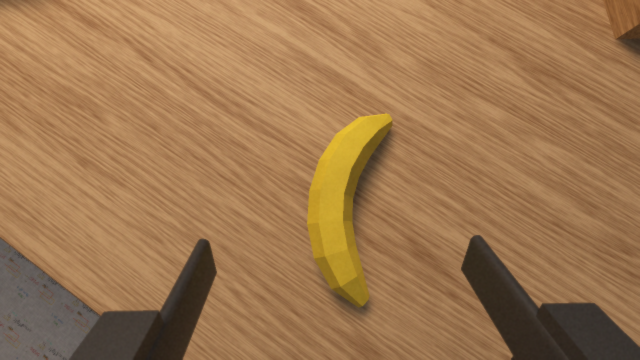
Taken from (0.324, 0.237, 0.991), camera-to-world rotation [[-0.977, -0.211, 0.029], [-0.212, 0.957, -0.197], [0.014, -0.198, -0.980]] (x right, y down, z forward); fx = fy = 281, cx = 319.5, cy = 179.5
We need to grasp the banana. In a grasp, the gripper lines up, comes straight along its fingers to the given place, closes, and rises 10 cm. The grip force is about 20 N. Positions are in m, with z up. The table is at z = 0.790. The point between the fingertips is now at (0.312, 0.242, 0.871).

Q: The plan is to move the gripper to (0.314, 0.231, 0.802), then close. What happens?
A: It's held firmly, and lifts cleanly.

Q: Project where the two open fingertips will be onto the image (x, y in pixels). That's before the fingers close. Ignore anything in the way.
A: (253, 232) and (410, 230)

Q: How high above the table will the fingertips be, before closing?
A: 0.012 m

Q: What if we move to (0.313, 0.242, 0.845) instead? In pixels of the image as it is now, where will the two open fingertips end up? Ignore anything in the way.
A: (231, 253) and (437, 250)

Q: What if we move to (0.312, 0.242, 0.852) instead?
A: (227, 254) and (444, 251)

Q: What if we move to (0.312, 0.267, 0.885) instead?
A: (178, 335) and (478, 329)

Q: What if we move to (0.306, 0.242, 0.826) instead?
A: (252, 254) and (434, 251)
